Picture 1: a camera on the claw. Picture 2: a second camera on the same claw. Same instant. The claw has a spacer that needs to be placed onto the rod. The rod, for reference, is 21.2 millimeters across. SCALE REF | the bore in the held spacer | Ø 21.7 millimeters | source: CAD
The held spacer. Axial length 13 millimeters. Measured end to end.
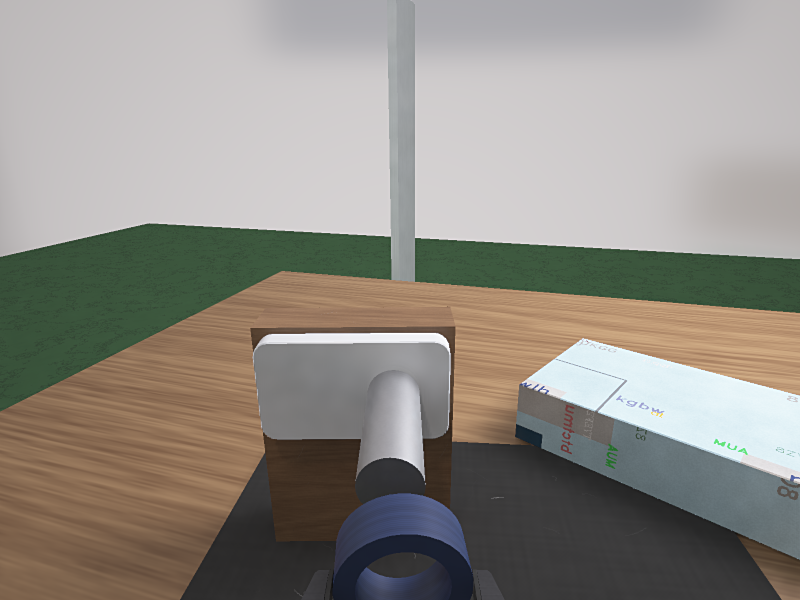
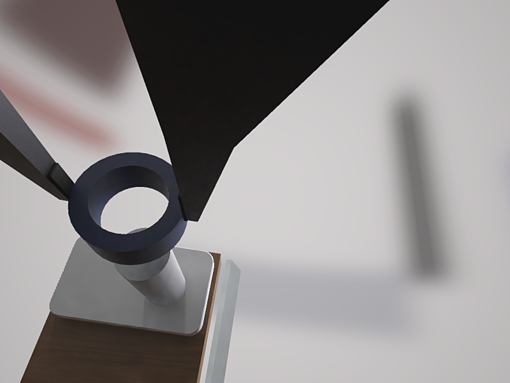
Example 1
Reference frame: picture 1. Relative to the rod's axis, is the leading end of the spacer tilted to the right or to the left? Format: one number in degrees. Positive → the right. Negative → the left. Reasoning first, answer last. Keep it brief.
Leading end at (400, 544)
10 mm back along its center line: (402, 578)
If it were straight, that would be at (399, 579)
The difference has a component of 2.8 px to the right
At about 4.36 px/mm, that's 2.8 / 4.36 = 0.6 mm
Its back end leans asin(0.6 / 10) = 3° that way, so its leading end points to the left
Answer: -3

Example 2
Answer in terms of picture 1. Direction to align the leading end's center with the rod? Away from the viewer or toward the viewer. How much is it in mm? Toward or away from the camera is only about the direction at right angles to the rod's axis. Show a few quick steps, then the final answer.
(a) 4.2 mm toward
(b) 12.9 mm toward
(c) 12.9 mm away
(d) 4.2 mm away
Picture 1: leading end at (400, 544), rod at (390, 487)
Picture 2: leading end at (137, 216), rod at (142, 253)
Let g be the gap along the axis, d the offset away from picture 1's camera, and s the offset to the right in picture 1
s ≈ 3.0 mm
In picture 1 it looks 13.3 mm out along the axis: 0.64 g + 0.77 d - 0.01 s = 13.3
In picture 2 it looks 10.5 mm out along the axis: 0.39 g - 0.6 d - 0.7 s = 10.5
Solving: g = 25.9 mm, d = -4.2 mm
Answer: d

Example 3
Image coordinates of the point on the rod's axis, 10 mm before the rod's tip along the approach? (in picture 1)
(389, 511)

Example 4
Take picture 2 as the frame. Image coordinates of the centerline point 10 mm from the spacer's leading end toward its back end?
(131, 202)

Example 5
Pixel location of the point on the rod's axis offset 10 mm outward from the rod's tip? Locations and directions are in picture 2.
(135, 244)

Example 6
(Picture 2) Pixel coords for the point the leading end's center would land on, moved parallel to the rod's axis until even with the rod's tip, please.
(153, 244)

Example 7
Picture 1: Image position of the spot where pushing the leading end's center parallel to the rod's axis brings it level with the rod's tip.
(400, 475)

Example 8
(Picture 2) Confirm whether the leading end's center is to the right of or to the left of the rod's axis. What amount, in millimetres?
right, 3.6 mm

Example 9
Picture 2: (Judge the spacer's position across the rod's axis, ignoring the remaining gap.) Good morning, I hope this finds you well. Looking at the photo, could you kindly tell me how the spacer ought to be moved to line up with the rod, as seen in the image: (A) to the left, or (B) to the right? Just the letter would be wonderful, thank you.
A
